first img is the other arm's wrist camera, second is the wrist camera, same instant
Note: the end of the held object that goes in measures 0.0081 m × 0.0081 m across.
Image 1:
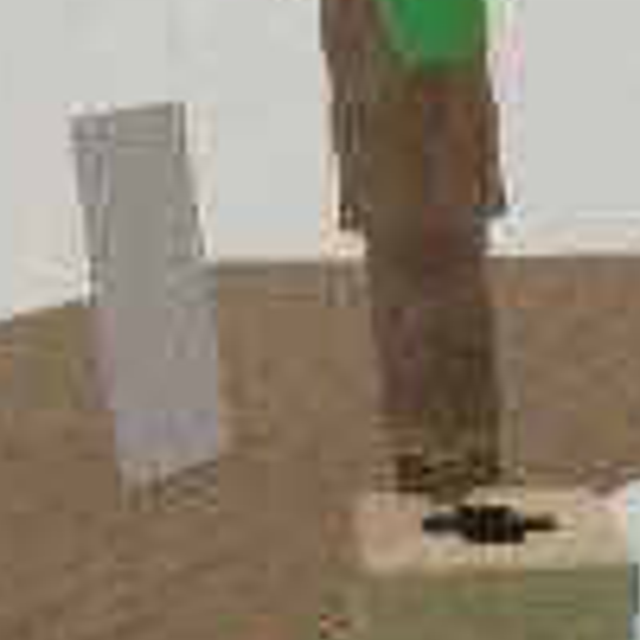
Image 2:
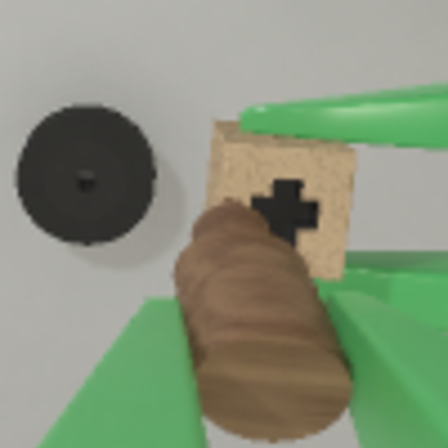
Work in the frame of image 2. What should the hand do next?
Tilt the held object's tail end 6° toward the top of the picture, pivoting on its tip. Turn it 4° anticlockwise, as seen from its tail end. Shift the held object 0.8 cm to the right and 0.1 cm toward the top of the picture. Then guide it straight in.

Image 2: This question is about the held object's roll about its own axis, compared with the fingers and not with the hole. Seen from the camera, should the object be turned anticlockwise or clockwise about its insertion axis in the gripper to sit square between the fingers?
Anticlockwise

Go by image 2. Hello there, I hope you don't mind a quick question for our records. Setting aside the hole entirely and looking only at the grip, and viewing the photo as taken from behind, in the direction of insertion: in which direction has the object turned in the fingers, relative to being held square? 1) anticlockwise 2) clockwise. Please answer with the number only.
2
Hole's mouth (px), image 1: [488, 524]
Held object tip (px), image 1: [450, 487]
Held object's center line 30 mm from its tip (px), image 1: [413, 108]
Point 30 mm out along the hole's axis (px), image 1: [495, 120]
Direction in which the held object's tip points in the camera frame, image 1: [0.10, 0.99, -0.01]
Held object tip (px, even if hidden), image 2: [227, 224]
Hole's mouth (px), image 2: [284, 213]
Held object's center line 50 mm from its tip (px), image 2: [268, 374]
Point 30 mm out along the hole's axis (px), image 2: [315, 262]
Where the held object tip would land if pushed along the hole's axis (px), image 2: [227, 223]
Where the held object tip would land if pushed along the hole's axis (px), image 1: [450, 495]

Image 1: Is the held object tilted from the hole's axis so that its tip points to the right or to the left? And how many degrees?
Right, 6°

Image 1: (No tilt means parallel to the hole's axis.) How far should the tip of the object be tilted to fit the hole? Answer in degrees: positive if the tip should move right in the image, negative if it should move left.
-6°

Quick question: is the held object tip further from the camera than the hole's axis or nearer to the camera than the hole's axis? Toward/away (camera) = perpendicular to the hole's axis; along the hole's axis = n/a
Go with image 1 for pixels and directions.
Further

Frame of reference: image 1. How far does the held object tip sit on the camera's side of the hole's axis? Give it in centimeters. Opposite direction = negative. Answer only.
-0.8
